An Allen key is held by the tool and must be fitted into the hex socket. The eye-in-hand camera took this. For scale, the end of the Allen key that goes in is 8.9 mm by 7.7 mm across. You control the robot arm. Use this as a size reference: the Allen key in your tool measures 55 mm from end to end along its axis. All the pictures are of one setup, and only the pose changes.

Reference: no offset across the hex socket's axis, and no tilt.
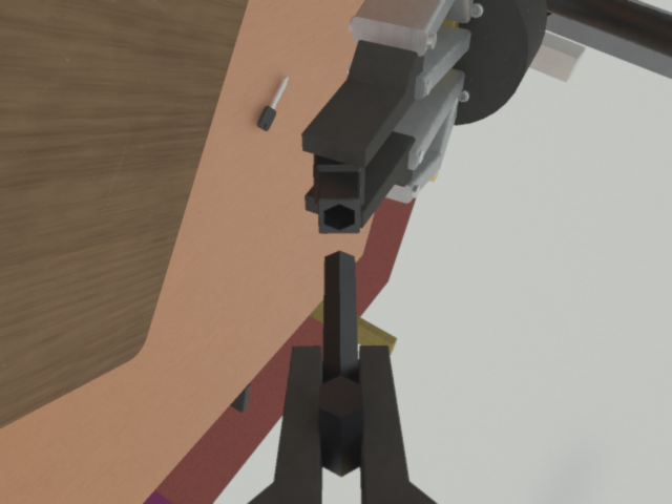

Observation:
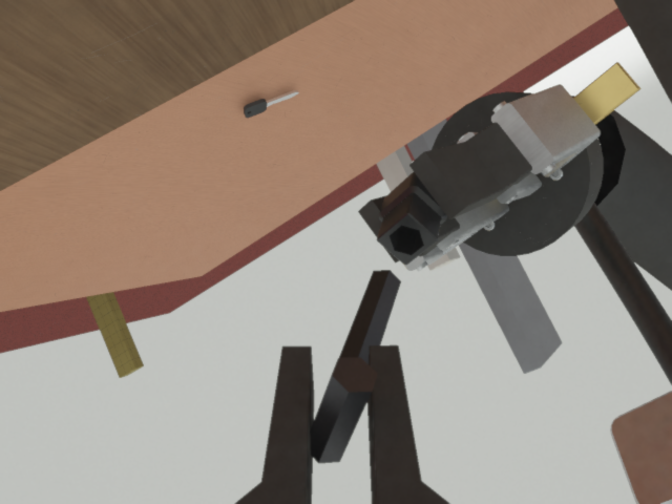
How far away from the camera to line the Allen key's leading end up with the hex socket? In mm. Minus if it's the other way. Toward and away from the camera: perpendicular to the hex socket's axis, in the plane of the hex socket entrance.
-5.2
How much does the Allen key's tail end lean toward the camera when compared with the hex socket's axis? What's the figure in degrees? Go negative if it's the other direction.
-1.2
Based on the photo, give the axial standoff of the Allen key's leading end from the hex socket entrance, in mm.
13.2 mm

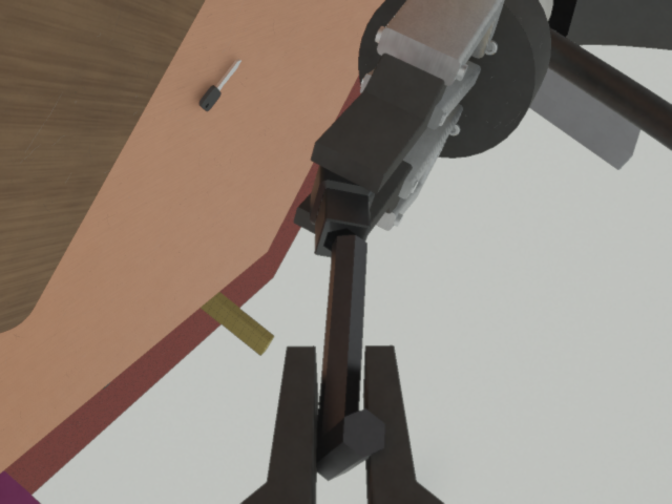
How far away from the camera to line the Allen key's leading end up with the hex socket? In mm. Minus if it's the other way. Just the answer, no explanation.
1.5
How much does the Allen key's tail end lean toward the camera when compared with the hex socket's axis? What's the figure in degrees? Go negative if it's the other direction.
-13.1
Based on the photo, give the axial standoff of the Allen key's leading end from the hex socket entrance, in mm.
1.7 mm

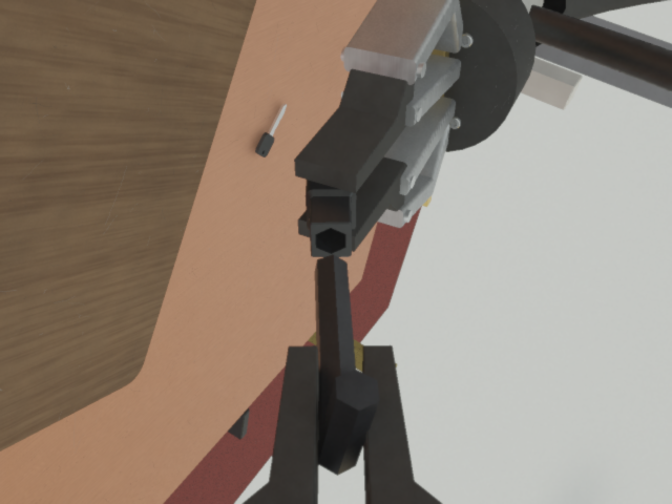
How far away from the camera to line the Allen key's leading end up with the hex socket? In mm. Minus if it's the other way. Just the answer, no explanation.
4.7
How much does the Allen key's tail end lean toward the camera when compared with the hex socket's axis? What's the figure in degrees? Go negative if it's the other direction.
0.6
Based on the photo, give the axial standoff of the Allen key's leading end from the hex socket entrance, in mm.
14.7 mm

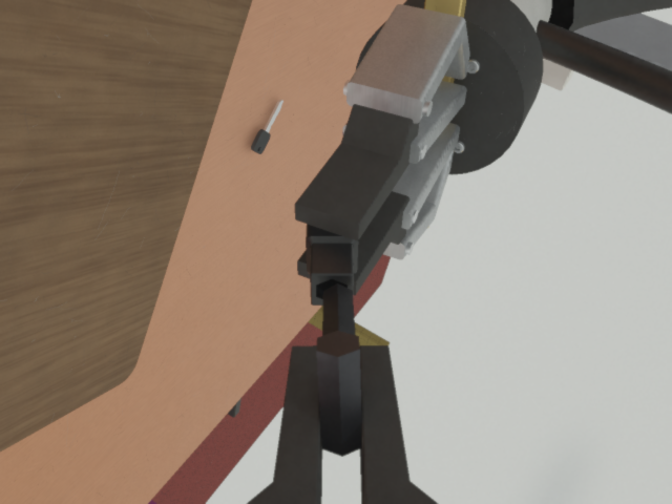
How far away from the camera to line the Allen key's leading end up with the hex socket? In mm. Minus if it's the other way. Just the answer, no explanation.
0.5
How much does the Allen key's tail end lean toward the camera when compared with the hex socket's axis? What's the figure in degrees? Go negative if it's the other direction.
20.9
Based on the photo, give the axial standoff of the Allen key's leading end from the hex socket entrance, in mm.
2.7 mm

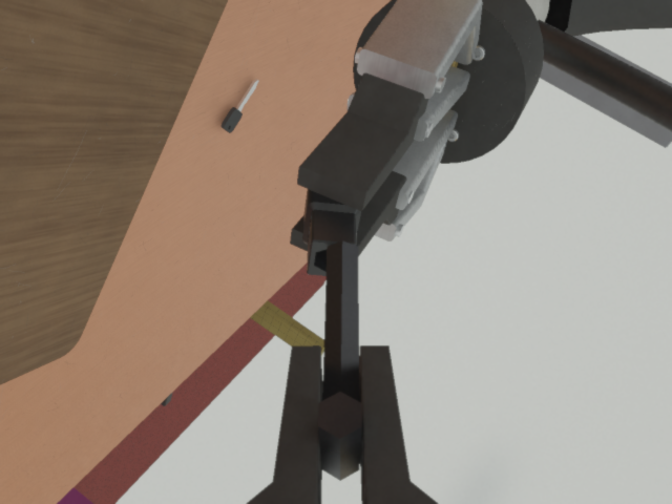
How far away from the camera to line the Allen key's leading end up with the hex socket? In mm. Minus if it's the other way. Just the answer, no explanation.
5.8
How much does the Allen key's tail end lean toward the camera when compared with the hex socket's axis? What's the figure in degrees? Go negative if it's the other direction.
-7.3
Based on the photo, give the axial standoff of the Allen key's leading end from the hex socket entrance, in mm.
2.2 mm
